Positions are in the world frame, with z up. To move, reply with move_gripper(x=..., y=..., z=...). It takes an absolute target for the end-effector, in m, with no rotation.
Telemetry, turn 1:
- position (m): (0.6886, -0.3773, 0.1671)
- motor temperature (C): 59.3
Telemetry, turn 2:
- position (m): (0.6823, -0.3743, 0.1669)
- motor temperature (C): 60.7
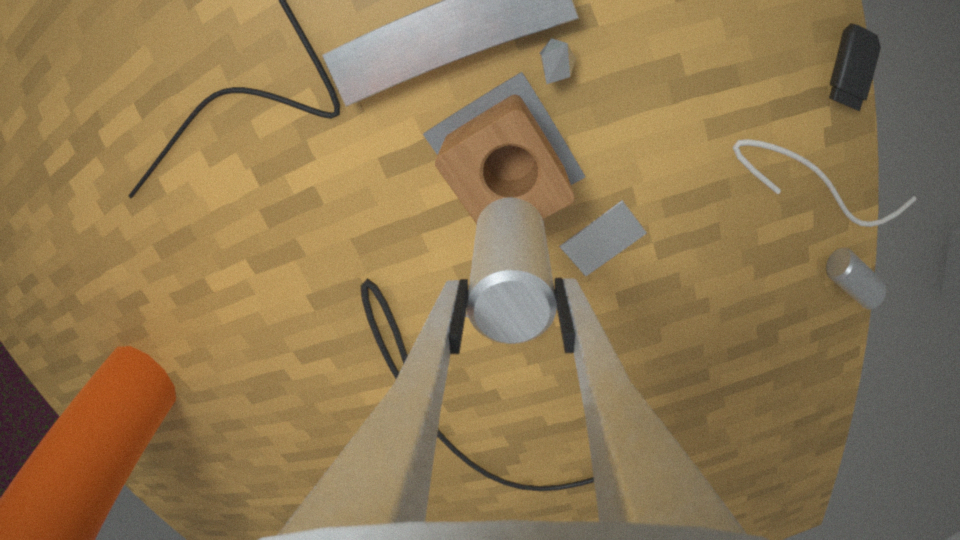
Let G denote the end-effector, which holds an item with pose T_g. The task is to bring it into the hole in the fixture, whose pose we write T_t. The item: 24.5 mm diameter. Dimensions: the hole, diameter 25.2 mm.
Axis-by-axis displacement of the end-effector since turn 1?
(-0.0063, 0.0030, -0.0002)
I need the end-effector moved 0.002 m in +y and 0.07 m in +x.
move_gripper(x=0.7523, y=-0.3723, z=0.1669)
